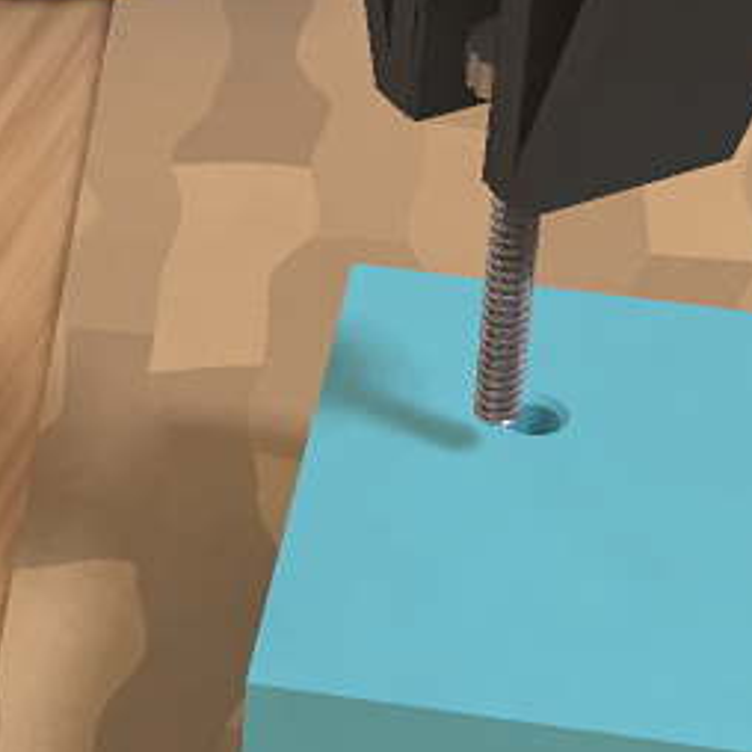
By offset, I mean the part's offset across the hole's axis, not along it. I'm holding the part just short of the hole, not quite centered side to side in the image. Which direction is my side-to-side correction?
Rightward.
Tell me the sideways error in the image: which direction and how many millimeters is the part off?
Left, 2.2 mm
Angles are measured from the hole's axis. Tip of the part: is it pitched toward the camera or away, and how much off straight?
Away, 2.9°
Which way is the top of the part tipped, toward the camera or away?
toward
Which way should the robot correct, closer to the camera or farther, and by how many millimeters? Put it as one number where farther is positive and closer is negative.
+4.5 mm
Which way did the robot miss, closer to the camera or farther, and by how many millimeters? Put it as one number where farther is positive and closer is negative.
-4.5 mm
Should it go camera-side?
No.
